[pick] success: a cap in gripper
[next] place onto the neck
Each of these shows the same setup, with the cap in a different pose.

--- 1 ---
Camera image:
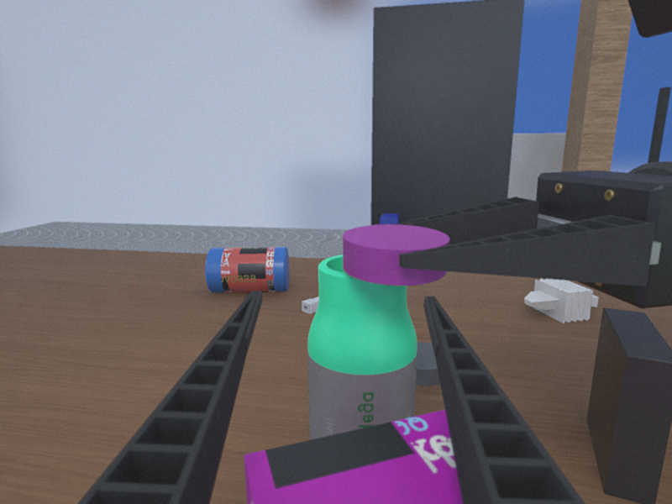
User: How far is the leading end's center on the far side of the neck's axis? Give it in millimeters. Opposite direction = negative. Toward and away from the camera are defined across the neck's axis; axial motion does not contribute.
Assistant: -13.2
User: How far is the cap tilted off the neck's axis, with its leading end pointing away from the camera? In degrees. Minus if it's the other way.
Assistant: 2.3
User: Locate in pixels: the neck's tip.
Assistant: [362, 264]
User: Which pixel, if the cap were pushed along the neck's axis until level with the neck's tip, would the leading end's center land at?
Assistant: [393, 272]
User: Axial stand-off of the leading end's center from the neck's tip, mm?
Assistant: 2.1 mm

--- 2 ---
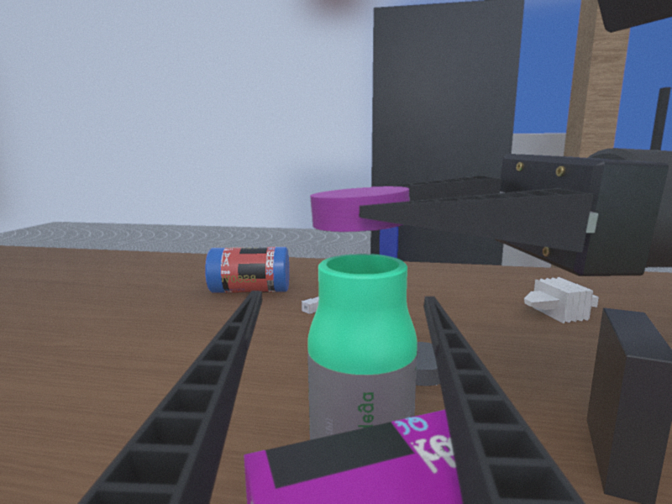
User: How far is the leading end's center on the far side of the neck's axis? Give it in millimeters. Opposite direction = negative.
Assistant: 3.2
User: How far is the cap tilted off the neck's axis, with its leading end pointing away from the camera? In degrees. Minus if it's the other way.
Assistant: -0.5
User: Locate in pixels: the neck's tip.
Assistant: [362, 264]
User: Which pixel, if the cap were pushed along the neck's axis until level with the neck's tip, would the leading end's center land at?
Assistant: [360, 262]
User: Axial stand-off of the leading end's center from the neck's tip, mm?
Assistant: 20.3 mm

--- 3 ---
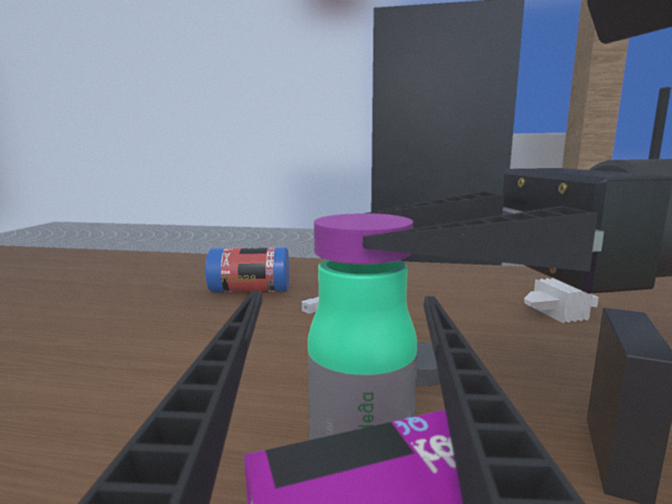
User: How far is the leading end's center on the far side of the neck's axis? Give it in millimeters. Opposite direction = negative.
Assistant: 0.0
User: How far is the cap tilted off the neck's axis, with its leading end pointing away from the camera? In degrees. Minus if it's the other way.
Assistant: 0.0
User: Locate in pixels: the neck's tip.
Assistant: [362, 264]
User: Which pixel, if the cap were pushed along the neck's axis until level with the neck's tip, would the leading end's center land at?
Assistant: [362, 264]
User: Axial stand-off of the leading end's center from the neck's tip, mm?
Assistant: 6.5 mm

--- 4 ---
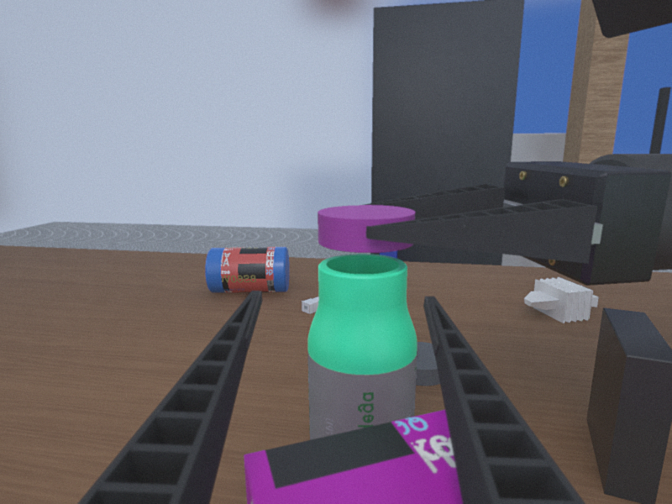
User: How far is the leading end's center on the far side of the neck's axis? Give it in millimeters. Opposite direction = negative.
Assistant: 4.4
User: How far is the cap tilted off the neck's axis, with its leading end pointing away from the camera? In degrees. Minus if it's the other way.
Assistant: 0.0
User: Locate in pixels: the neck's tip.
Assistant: [362, 264]
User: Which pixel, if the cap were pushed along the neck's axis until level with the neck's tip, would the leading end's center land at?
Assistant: [365, 261]
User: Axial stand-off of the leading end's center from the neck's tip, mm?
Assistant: 10.4 mm

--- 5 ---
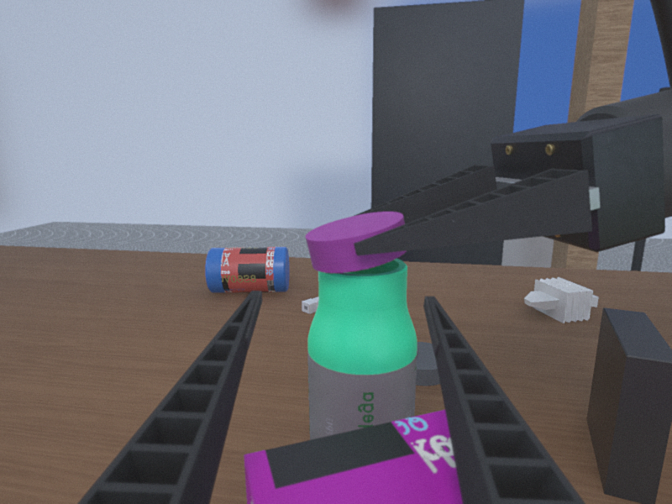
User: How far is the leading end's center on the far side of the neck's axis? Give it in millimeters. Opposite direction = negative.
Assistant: -2.8
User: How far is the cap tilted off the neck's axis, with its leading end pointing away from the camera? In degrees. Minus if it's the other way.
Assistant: 2.1
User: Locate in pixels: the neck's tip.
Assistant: [362, 264]
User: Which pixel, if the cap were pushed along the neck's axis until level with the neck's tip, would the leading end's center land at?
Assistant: [360, 265]
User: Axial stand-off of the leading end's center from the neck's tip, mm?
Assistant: 5.2 mm

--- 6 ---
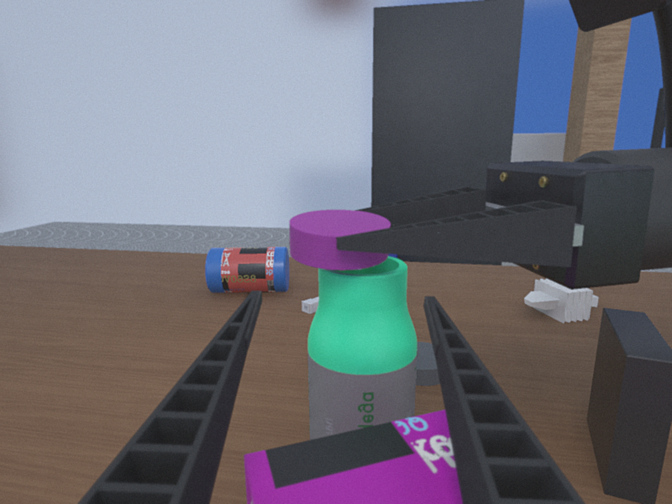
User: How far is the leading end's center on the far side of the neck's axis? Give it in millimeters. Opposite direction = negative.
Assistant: -4.1
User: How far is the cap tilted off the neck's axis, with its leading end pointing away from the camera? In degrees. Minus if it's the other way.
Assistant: 5.7
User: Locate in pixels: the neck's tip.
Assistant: [362, 264]
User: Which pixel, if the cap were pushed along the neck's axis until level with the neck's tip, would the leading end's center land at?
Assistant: [339, 266]
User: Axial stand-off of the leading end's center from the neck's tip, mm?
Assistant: 7.1 mm

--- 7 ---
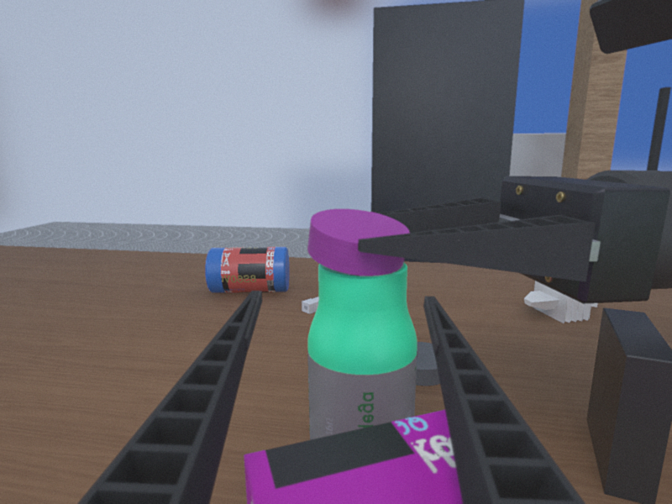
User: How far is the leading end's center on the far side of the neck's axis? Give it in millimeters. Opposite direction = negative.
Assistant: -0.6
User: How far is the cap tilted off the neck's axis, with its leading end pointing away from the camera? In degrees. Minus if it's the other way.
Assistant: 9.5
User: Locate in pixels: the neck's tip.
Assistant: [362, 264]
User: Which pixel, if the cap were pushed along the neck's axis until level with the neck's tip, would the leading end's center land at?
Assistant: [355, 264]
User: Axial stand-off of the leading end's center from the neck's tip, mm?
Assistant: 5.3 mm

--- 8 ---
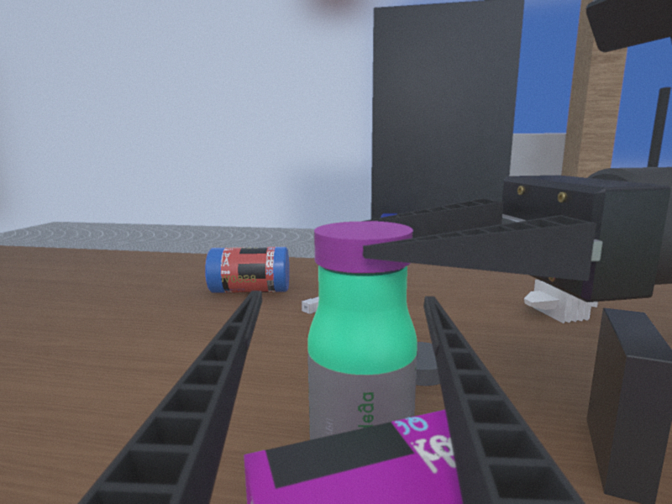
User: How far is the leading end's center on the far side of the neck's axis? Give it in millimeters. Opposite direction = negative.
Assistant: 0.2
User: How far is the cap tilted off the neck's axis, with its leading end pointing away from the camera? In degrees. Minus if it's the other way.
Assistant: 0.1
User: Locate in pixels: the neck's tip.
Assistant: [362, 264]
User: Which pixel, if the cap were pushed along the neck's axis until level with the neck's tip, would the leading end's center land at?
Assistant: [362, 263]
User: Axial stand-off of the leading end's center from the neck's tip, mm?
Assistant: 2.2 mm
